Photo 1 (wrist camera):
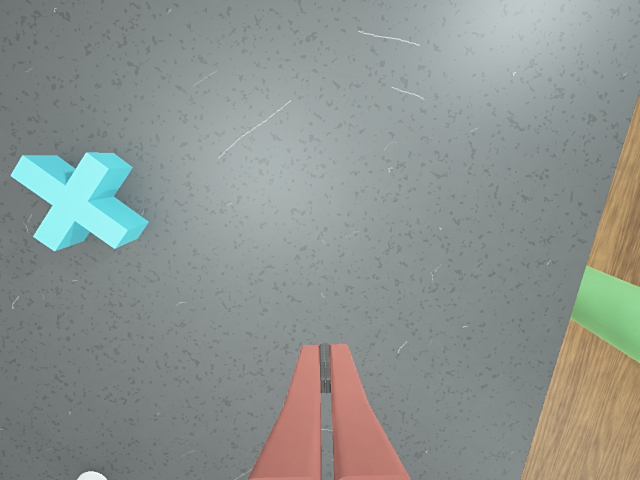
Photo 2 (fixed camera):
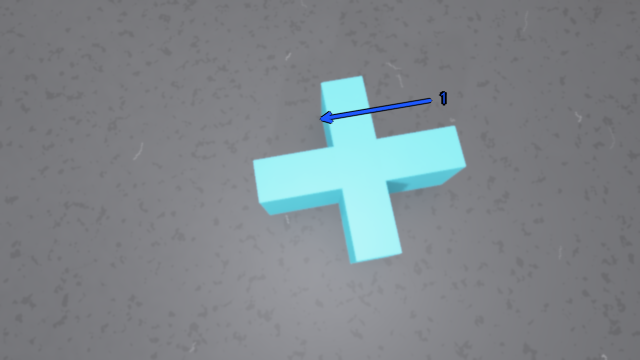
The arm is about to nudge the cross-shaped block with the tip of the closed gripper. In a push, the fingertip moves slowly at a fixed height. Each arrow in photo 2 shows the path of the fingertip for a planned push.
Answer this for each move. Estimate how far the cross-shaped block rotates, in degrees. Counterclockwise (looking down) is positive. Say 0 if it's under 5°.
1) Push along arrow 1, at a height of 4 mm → 38
